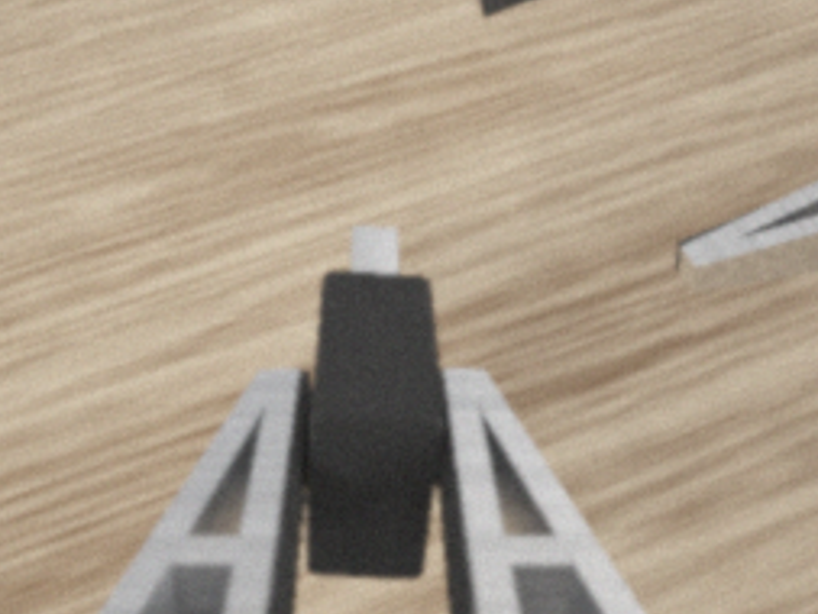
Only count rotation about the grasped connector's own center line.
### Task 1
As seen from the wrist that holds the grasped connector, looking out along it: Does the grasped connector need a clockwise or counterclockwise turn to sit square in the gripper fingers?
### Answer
counterclockwise
